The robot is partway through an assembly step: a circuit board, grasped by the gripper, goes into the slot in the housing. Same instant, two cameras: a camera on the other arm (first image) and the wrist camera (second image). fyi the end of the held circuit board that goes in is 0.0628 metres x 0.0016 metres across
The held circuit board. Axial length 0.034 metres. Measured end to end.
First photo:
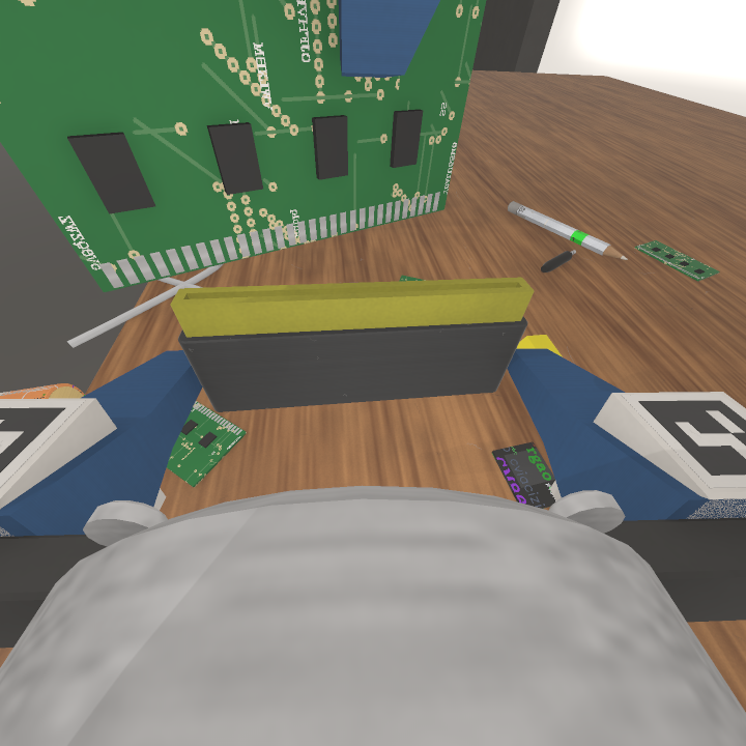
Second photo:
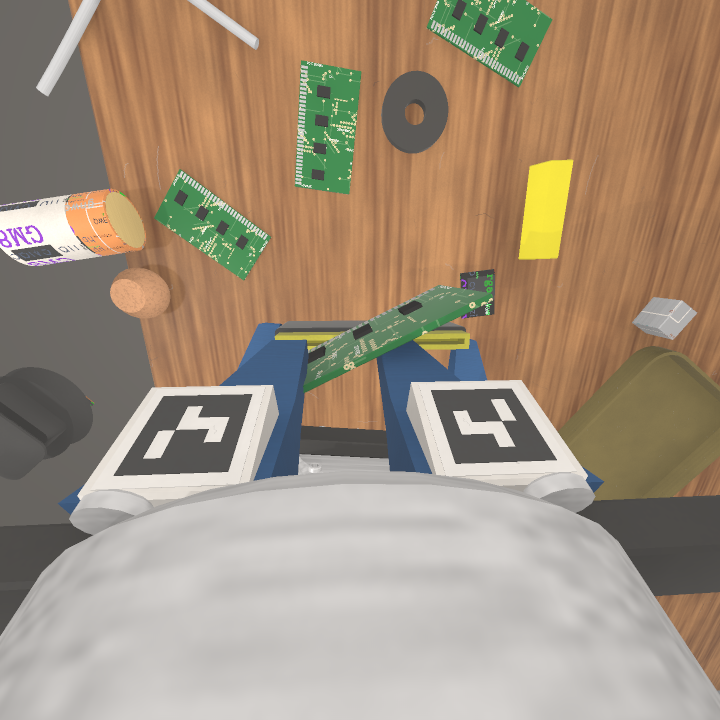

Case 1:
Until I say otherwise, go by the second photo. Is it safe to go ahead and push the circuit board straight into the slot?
Not yet. Swing the circuit board's back end 2° toward the top of the picture, pivoting on its leading end. Roll it 26° clockwise, as seen from its back end. Move the circuit board 9 mm right and 5 mm toward the bottom of the picture. Then guide it straight in.
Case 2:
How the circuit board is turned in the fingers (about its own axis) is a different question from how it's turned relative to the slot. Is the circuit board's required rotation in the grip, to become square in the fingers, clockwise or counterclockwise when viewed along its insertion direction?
Clockwise
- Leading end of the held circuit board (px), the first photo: (309, 241)
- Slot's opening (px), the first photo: (361, 290)
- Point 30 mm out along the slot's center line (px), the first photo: (363, 71)
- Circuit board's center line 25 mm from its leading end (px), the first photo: (287, 38)
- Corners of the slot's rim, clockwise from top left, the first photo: (191, 293), (514, 282), (518, 287), (187, 299)
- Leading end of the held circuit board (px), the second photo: (347, 333)
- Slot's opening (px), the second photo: (374, 342)
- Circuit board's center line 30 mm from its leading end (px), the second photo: (351, 360)
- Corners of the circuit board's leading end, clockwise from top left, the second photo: (262, 373), (435, 286), (437, 291), (264, 377)
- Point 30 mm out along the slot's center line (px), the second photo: (386, 365)
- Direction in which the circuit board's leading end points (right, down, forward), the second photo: [-0.06, -0.28, 0.96]
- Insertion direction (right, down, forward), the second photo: [-0.06, -0.24, 0.97]
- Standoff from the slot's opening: 8 mm
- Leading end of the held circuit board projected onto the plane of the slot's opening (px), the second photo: (347, 329)
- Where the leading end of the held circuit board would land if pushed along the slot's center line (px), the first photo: (313, 279)
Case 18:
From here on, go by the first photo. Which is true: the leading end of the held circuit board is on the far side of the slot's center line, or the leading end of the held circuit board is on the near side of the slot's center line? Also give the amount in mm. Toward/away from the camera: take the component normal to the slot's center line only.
Far side, 4 mm
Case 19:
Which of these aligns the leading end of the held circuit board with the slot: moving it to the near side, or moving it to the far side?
Near side
